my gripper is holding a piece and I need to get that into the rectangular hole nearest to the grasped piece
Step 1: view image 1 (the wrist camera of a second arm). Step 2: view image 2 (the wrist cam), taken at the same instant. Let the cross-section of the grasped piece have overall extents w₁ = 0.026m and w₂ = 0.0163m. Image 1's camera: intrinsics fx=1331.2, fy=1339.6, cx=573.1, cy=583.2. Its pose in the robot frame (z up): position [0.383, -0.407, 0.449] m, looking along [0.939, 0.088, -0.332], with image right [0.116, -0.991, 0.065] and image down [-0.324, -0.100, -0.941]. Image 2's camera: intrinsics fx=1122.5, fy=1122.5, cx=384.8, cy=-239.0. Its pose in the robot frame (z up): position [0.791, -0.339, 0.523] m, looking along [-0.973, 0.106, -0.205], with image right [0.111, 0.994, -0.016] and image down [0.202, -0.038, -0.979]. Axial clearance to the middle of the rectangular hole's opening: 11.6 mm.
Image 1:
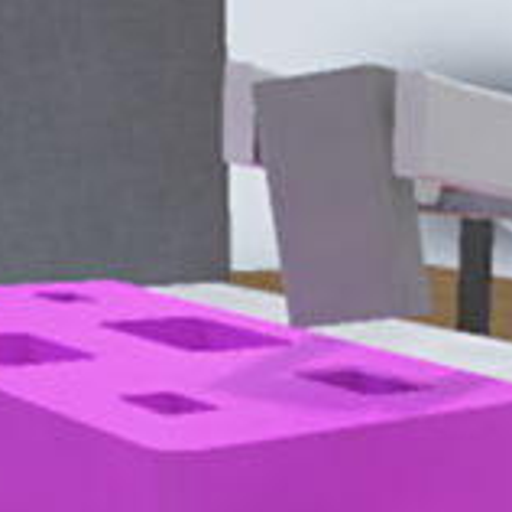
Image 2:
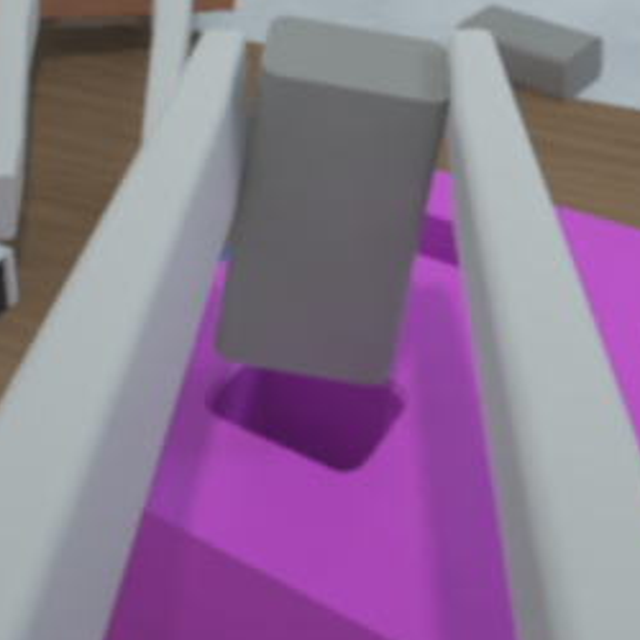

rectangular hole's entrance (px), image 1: (361, 379)
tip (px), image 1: (361, 321)
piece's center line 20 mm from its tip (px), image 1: (346, 217)
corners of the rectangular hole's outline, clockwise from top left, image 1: (288, 371), (353, 364), (436, 386), (371, 395)
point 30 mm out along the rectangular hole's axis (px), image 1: (363, 225)
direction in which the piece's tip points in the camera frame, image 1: [0.11, 0.97, 0.24]
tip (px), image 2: (304, 330)
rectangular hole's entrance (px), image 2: (306, 398)
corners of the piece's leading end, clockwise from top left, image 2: (227, 277), (392, 305), (390, 388), (208, 358)
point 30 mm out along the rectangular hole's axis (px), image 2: (299, 219)
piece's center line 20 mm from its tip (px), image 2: (327, 216)
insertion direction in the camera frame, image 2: [0.02, 0.98, 0.20]
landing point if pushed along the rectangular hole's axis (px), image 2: (307, 398)
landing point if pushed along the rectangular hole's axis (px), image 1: (360, 379)
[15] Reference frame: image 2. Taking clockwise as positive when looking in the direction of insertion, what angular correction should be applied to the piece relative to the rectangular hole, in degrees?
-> 28°
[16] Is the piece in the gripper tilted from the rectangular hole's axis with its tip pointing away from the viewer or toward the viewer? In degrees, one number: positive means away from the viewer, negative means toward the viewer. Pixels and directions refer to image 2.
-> 4
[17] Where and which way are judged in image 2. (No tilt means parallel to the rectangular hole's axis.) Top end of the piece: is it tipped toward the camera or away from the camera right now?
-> toward
